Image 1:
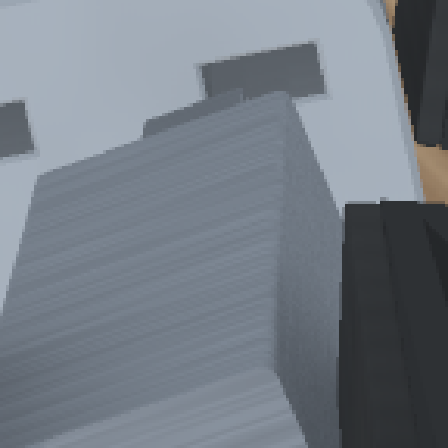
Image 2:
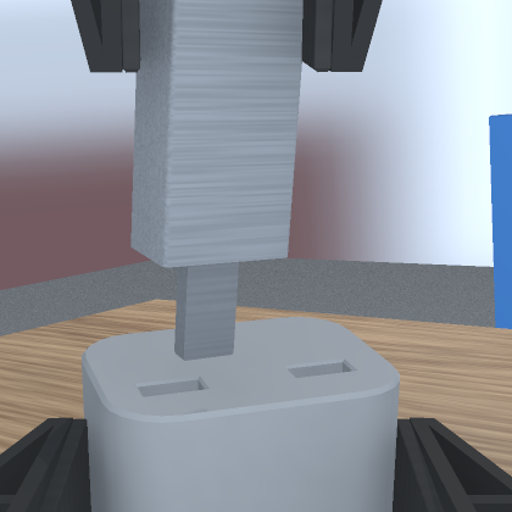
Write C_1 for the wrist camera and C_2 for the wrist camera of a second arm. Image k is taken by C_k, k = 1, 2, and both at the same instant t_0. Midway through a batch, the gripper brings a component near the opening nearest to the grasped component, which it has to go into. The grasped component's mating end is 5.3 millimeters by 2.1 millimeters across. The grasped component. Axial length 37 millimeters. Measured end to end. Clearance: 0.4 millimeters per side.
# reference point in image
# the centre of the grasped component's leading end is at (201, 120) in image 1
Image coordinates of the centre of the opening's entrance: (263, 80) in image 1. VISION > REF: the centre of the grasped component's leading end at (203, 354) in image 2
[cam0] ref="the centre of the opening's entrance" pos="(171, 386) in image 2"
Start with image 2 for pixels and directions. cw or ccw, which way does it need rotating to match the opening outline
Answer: cw

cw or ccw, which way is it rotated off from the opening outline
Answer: ccw

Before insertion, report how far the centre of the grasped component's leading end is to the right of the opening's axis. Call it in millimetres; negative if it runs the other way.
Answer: +3

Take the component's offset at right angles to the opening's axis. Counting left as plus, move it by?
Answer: 3 mm

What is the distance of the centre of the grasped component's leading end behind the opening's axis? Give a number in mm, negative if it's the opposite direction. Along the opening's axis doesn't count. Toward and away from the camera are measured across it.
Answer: +1

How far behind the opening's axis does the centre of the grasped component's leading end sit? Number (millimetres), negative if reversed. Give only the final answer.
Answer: +1

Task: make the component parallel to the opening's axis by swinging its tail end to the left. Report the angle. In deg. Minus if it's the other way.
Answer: +3.1

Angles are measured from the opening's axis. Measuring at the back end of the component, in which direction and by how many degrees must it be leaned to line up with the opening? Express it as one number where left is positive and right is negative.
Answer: +3.1°

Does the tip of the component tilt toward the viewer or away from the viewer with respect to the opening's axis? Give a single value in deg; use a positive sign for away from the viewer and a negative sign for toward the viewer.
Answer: -1.0
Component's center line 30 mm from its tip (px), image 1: (162, 417)
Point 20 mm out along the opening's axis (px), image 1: (275, 245)
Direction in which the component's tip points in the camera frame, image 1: [0.04, -0.29, 0.96]
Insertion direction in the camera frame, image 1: [-0.01, -0.28, 0.96]
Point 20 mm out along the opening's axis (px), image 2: (168, 180)
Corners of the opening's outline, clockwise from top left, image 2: (137, 384), (197, 377), (206, 388), (144, 395)
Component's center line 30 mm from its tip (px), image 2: (220, 33)
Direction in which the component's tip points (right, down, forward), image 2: [-0.06, 0.96, 0.29]
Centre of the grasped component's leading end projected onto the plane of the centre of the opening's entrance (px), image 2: (204, 380)
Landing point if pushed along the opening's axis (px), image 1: (201, 100)
